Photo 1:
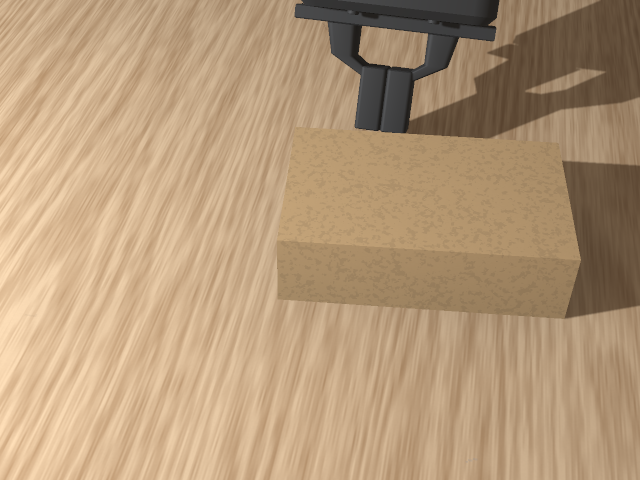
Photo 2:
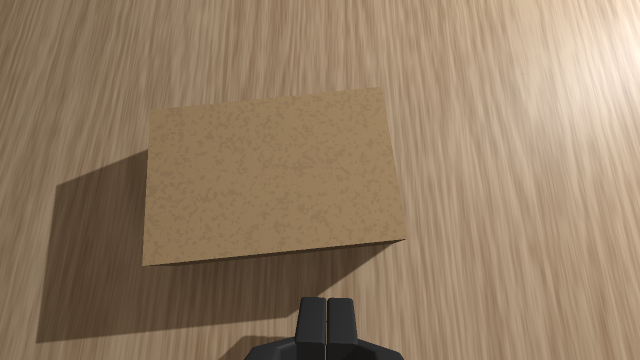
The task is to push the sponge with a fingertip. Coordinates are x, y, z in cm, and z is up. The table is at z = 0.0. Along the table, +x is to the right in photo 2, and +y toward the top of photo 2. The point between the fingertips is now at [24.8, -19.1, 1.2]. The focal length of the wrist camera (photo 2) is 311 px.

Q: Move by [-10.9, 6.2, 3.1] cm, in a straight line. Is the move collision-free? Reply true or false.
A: false
